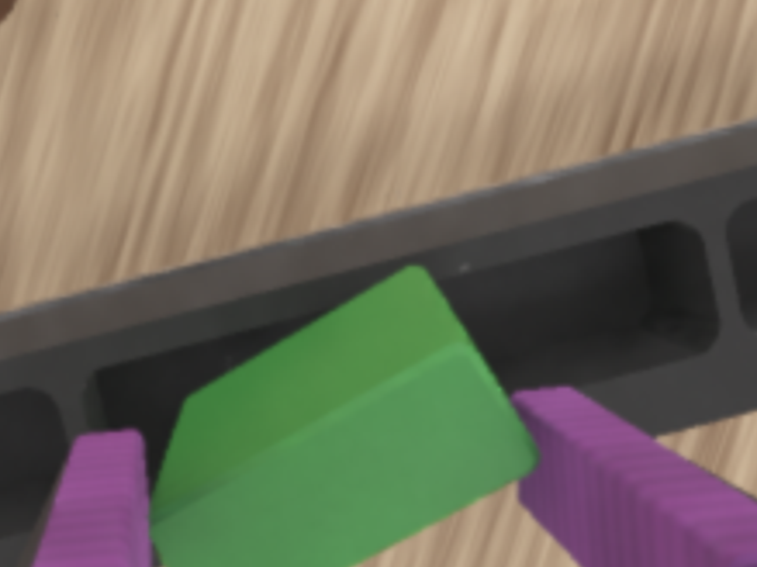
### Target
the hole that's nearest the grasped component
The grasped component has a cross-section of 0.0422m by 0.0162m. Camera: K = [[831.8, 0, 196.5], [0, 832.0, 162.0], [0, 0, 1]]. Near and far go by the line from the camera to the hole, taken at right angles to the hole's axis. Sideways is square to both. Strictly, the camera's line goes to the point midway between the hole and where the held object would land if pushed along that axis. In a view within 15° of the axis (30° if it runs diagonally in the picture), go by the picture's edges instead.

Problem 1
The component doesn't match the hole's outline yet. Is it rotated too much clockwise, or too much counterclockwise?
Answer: It's rotated too much counterclockwise.
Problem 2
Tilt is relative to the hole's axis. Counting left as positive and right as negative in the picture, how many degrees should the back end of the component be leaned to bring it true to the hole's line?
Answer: -9.5°
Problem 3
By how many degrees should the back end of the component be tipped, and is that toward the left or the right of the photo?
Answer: 9.5°, toward the right.
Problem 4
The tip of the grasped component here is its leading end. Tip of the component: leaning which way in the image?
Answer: Right
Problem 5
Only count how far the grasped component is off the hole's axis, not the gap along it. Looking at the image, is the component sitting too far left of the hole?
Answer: No
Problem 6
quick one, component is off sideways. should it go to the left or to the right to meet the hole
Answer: to the left
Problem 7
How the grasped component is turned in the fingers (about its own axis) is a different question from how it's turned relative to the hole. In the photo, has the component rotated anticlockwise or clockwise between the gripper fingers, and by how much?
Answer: It has rotated 28.4° anticlockwise between the fingers.
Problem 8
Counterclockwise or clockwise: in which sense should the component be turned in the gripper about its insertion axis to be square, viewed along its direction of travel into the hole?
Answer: Clockwise
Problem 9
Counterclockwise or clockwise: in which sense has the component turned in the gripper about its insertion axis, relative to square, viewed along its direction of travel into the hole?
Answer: Counterclockwise
